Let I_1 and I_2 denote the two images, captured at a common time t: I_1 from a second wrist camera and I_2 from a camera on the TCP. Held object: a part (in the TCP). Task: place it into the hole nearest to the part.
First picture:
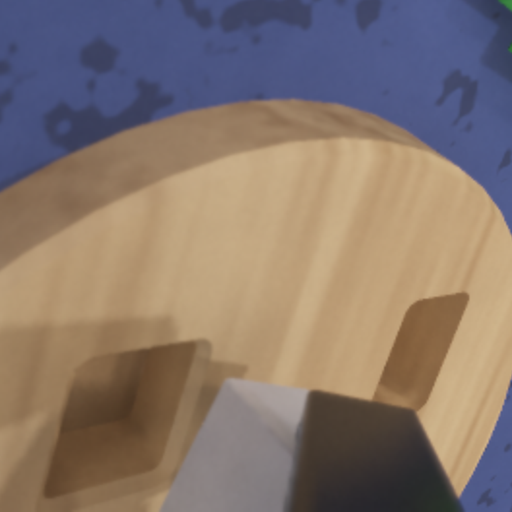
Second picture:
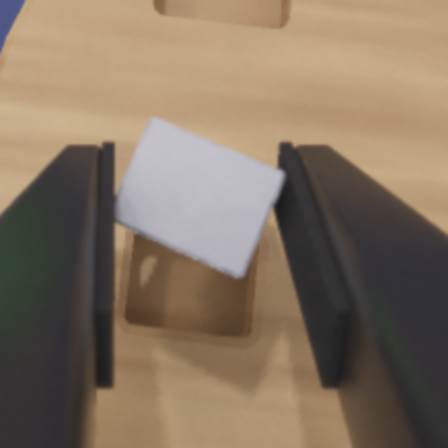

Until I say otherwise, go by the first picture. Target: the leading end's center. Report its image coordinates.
(233, 452)
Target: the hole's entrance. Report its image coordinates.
(126, 426)
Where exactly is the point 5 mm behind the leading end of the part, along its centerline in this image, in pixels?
(256, 480)
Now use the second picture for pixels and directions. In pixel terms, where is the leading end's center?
(201, 209)
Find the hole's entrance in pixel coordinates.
(192, 280)
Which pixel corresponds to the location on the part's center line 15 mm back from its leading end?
(198, 201)
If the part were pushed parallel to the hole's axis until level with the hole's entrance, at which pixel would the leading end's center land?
(197, 214)
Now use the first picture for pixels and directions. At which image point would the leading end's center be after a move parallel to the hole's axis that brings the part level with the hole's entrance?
(202, 406)
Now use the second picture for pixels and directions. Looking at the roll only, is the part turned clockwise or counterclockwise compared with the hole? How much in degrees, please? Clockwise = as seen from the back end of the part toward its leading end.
17 degrees clockwise
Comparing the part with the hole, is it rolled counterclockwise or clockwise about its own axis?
clockwise
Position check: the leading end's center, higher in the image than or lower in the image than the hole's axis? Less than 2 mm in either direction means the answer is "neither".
higher
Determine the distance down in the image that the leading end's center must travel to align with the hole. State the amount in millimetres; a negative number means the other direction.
10.4
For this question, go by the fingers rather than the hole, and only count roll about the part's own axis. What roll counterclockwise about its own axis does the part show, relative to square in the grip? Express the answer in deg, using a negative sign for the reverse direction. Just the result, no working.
-24
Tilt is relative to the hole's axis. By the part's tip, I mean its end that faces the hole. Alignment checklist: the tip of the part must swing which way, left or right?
left
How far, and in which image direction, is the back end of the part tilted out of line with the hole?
7° to the left
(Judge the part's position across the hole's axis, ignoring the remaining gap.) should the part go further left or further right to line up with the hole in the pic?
further left
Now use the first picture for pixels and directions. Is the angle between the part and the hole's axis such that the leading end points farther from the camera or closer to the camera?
farther
